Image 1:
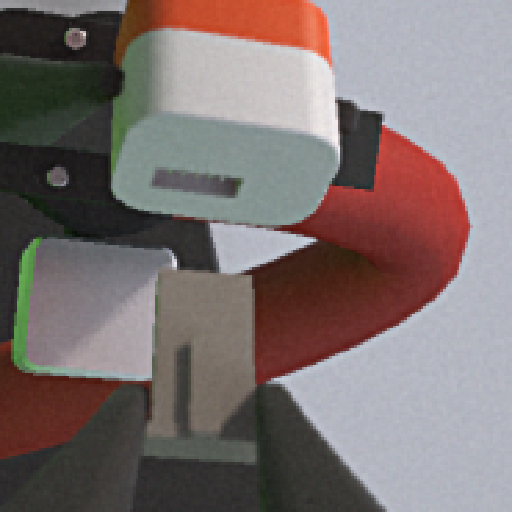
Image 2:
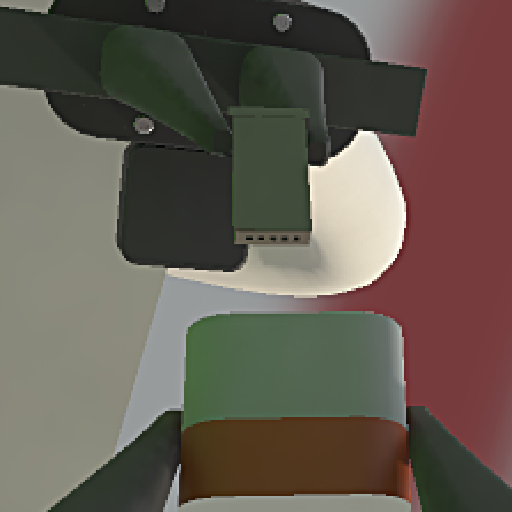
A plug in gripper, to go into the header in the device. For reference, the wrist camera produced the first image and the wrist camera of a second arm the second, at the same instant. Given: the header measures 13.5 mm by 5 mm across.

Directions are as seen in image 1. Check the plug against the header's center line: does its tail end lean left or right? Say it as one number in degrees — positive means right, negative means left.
-1
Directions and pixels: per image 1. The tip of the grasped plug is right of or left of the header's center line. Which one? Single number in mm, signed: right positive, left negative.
0.9
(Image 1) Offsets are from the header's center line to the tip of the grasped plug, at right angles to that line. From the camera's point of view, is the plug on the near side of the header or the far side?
The near side.
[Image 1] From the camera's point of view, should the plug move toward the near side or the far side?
Toward the far side.
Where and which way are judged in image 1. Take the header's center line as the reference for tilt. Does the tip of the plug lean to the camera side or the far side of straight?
It leans to the far side, by 6°.
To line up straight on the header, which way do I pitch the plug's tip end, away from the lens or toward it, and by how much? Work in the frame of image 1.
Toward the lens, 6°
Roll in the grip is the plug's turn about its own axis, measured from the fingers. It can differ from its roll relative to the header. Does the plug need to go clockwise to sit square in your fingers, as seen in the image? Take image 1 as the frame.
No
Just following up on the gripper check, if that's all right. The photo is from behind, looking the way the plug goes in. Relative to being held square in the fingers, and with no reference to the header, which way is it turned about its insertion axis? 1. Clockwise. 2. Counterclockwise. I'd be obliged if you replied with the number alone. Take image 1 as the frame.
1
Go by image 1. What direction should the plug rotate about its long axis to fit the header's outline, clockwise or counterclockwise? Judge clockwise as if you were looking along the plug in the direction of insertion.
clockwise
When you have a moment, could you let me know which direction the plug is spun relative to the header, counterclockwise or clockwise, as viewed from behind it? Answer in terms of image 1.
Counterclockwise
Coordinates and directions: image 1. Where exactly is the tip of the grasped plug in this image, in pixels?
(204,280)
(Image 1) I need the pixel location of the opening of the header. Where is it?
(196,183)
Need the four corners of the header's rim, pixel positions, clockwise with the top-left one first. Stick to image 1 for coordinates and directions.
(156,167), (243,179), (235,198), (150,187)
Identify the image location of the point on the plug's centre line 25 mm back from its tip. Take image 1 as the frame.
(201,434)
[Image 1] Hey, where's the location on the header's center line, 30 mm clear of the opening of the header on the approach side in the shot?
(198,355)
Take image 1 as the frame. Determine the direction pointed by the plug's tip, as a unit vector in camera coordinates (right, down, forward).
[-0.03, -0.74, 0.67]
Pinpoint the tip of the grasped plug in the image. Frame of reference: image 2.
(272,238)
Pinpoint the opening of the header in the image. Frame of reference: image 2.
(271,337)
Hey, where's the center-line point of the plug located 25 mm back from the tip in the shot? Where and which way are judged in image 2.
(268,126)
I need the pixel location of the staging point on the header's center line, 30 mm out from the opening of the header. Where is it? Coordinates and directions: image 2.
(273,176)
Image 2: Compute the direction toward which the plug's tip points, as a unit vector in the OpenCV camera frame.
[0.08, 0.85, -0.53]
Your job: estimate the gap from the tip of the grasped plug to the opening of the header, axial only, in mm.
20.5 mm
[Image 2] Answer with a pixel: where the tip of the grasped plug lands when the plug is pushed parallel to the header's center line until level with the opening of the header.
(271,349)
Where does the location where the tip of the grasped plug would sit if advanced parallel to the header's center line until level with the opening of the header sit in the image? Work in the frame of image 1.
(202,164)
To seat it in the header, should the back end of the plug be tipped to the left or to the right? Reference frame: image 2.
right
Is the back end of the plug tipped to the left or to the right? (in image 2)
left
